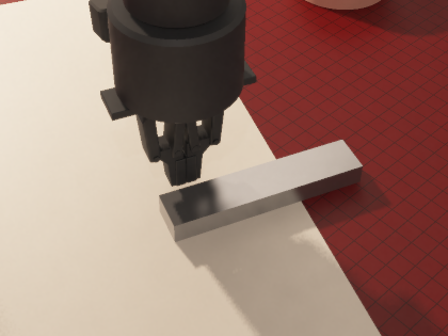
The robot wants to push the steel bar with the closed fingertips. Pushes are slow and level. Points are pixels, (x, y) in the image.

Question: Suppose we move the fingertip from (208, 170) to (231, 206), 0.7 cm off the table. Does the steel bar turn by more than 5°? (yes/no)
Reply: yes
